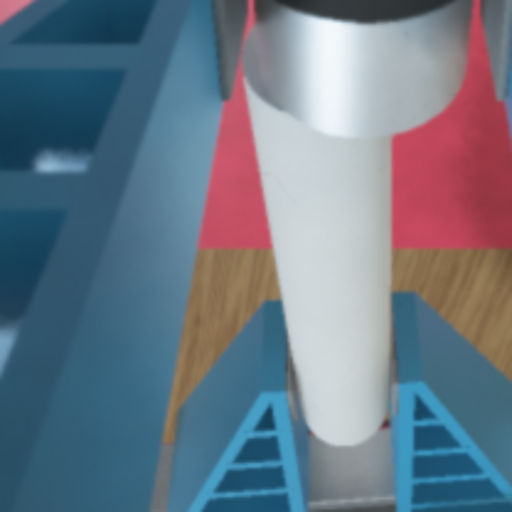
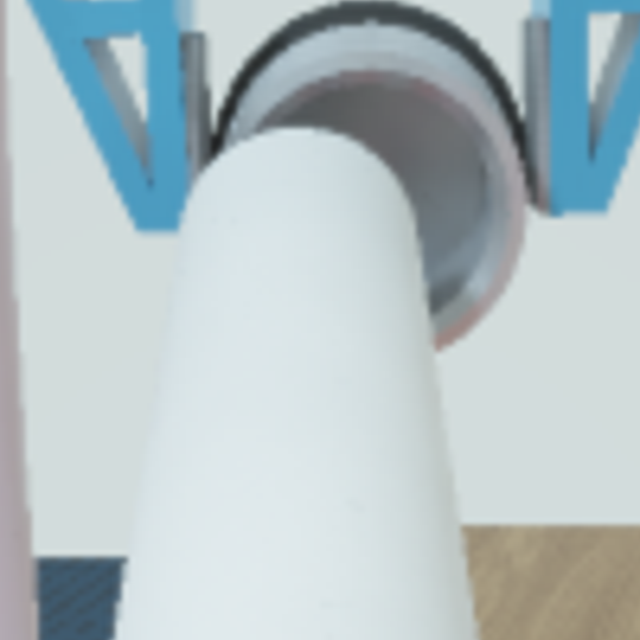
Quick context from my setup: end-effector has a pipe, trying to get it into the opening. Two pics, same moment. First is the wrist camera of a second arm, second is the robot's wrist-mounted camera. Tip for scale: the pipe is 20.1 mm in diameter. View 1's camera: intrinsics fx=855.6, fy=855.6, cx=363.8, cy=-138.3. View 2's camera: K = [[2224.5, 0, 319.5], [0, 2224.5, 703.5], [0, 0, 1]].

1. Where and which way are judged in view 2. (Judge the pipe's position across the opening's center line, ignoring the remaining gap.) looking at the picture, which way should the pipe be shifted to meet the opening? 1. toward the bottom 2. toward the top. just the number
2

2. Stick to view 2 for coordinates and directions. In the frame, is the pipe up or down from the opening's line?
It's down from the line in the frame.

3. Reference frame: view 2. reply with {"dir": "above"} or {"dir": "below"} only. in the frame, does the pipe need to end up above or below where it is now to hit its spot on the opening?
{"dir": "above"}

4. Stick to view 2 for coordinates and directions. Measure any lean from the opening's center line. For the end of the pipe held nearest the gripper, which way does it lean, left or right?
right

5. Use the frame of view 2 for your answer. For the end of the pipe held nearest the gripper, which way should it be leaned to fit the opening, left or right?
left

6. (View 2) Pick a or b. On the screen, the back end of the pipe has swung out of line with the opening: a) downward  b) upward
a

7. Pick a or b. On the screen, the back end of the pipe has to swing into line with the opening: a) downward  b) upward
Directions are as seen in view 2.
b

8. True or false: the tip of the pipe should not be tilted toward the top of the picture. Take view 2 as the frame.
True

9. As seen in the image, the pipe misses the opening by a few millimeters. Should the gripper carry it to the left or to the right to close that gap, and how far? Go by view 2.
To the right, 5.9 mm
